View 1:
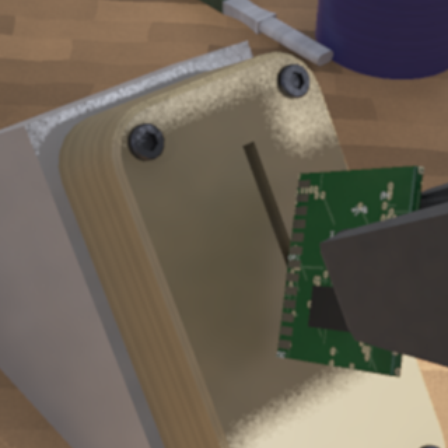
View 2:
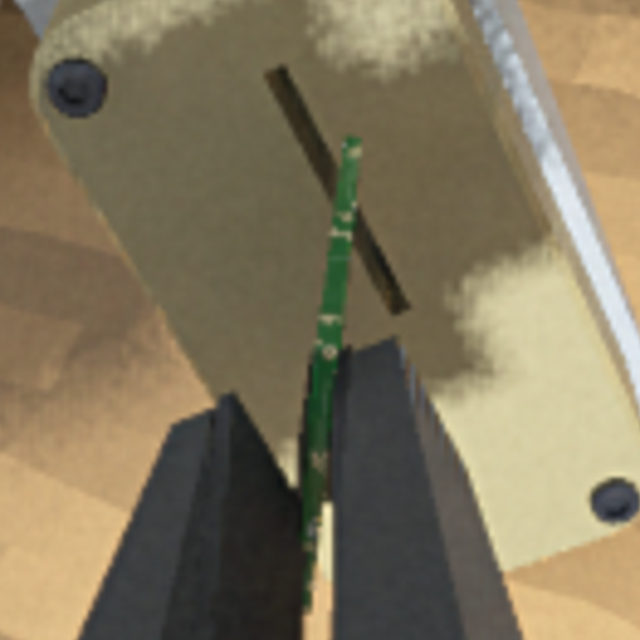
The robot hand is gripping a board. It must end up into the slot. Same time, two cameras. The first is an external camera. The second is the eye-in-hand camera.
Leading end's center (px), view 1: (291, 265)
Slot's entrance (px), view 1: (279, 230)
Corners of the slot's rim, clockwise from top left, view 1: (242, 145), (253, 140), (316, 312), (305, 318)
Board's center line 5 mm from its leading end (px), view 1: (308, 265)
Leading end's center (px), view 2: (341, 265)
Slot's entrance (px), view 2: (340, 196)
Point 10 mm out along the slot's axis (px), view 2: (340, 250)
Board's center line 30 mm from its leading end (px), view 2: (314, 480)
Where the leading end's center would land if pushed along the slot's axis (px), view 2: (341, 247)
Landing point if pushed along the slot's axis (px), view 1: (279, 265)

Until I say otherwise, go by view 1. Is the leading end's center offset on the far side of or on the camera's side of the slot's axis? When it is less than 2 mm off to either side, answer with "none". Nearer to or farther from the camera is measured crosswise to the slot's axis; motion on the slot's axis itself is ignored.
none

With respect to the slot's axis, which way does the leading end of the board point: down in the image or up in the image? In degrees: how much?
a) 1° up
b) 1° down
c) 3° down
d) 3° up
d

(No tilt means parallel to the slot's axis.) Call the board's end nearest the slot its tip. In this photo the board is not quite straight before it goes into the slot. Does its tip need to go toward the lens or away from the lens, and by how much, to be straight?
Toward the lens, 5°

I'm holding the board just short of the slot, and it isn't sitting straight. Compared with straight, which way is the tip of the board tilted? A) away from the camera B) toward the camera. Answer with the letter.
A

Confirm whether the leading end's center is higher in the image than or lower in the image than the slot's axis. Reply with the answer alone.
Lower

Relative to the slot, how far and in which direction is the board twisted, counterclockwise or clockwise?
It's twisted 30° clockwise.

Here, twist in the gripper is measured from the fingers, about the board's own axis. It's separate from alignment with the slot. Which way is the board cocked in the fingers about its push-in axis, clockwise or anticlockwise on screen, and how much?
clockwise, 30°

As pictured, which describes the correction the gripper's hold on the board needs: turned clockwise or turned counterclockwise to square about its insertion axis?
It needs to be turned counterclockwise.

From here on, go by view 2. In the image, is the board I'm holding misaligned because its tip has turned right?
Yes
